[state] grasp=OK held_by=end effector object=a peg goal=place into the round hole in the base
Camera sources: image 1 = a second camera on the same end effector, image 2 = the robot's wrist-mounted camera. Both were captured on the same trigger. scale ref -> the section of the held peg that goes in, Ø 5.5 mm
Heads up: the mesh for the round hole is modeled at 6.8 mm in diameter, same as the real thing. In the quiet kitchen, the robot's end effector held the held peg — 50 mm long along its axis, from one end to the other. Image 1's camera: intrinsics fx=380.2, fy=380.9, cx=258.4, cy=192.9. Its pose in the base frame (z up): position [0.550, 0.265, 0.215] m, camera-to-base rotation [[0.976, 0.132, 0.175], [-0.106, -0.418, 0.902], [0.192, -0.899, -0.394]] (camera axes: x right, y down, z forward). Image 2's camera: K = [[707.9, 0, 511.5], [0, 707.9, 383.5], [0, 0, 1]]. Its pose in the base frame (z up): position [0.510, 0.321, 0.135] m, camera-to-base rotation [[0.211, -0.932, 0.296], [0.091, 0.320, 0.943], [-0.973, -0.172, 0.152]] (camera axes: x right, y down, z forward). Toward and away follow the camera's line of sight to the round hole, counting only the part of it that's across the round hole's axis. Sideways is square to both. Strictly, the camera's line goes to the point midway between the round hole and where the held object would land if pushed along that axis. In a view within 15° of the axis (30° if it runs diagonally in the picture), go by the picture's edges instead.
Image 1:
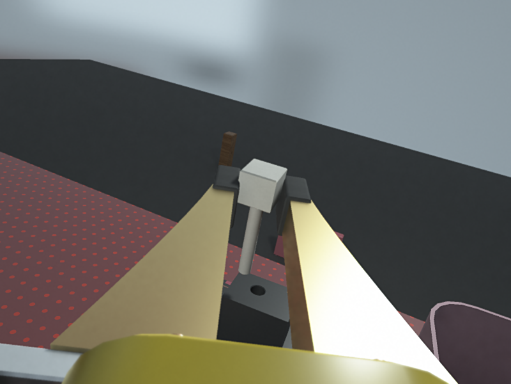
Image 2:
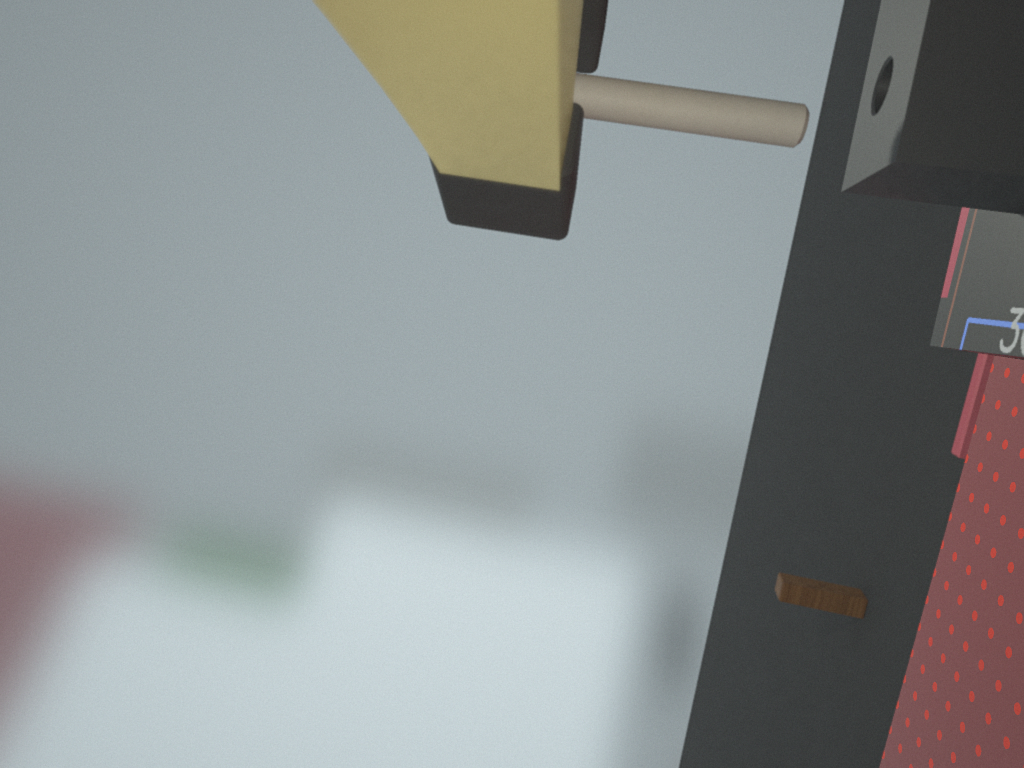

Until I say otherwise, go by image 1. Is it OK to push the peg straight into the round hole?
Not yet. Swing the peg's tail end 4 degrees to the far side, pivoting on its tip. Move the peg 7.7 mm right and 1.9 mm to the far side. Then slide it straight in.
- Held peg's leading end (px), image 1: (244, 271)
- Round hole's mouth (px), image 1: (257, 290)
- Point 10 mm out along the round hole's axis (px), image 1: (262, 271)
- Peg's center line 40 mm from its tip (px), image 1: (260, 191)
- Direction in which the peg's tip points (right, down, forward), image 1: [-0.17, 0.87, 0.46]
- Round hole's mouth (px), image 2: (881, 86)
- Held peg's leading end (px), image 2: (803, 126)
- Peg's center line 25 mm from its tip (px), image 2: (614, 100)
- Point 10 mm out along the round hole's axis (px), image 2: (803, 78)
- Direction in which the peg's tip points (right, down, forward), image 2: [0.98, 0.17, -0.08]
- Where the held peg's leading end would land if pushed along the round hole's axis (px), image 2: (878, 135)
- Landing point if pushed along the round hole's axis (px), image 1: (240, 288)

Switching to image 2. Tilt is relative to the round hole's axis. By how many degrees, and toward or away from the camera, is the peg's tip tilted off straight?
4 degrees, away from the camera.

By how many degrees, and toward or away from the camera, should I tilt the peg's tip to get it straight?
4 degrees, toward the camera.
